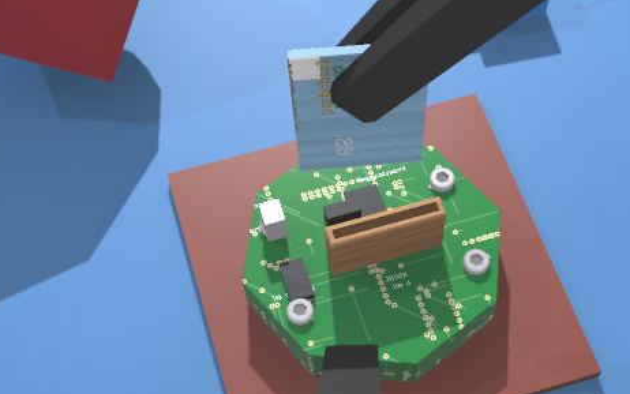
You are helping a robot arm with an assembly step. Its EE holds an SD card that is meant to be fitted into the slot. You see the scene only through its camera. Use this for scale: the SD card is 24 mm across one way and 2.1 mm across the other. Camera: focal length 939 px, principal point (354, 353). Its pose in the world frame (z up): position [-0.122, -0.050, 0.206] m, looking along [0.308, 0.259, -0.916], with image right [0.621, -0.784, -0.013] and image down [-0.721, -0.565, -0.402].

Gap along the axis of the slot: 24 mm
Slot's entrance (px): (385, 220)
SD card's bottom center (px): (360, 162)
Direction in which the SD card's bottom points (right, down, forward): [0.01, 0.40, 0.92]
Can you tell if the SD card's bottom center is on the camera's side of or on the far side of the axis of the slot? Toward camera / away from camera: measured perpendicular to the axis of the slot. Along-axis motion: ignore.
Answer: Camera's side
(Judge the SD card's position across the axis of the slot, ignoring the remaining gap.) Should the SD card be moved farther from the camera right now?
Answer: Yes
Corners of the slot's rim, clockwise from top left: (331, 230), (436, 201), (439, 210), (334, 239)
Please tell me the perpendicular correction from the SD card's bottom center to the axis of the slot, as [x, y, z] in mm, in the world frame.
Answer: [4.5, -3.5, 0.0]
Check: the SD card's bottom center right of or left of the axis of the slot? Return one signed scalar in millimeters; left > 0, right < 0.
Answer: +5
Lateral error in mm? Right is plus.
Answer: -5 mm
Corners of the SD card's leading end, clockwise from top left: (299, 162), (420, 153), (421, 161), (299, 171)
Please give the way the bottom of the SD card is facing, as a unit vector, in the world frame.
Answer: [0.00, 0.00, -1.00]
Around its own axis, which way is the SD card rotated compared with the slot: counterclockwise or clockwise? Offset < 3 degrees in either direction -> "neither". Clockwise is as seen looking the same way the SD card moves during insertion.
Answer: Clockwise
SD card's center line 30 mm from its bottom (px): (358, 57)
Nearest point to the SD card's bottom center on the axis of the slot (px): (387, 156)
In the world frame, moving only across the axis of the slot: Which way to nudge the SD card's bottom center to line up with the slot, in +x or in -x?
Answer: +x
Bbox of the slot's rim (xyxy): [331, 201, 439, 239]
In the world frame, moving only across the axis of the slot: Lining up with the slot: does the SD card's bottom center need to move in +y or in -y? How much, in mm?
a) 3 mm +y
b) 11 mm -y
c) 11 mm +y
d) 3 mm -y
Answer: d
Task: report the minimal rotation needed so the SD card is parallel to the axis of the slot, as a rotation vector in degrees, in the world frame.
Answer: [0, 0, 0]
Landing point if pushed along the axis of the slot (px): (360, 225)
